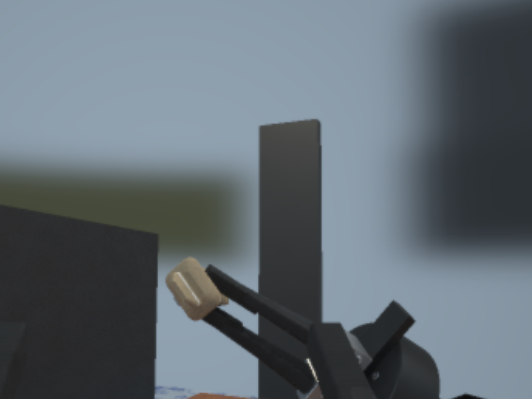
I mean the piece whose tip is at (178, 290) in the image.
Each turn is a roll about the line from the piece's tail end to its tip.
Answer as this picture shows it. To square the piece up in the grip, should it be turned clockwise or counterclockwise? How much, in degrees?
counterclockwise, 14°
